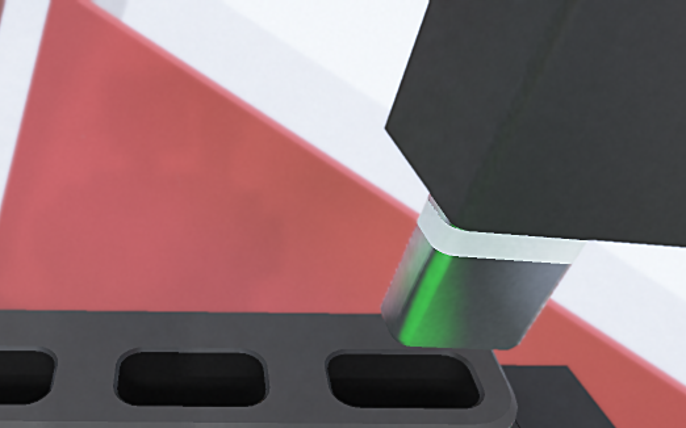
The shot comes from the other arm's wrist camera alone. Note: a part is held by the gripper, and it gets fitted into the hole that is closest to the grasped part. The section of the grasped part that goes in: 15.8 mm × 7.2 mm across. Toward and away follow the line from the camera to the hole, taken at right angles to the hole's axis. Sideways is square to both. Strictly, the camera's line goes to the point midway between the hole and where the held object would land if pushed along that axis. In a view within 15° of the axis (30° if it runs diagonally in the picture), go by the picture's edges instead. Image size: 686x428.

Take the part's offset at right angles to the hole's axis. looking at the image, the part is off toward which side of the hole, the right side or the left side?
the right side

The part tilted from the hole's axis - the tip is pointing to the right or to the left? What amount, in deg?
left, 6°

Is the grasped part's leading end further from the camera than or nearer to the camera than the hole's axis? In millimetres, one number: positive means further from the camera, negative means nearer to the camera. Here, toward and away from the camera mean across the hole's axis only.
+1.6

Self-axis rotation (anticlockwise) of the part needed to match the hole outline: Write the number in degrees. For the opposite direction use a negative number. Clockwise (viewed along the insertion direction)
-6

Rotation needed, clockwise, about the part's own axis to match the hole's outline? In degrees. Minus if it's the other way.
+6

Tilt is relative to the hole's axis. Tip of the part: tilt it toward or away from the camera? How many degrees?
Away, 4°
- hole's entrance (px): (403, 377)
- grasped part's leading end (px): (447, 328)
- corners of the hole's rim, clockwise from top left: (324, 351), (464, 352), (487, 406), (336, 405)
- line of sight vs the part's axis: 58°
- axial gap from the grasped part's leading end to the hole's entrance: 7.8 mm
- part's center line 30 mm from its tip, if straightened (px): (560, 42)
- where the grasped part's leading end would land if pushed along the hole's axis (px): (428, 377)
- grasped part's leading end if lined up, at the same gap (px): (420, 329)
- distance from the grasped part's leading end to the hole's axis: 3.2 mm
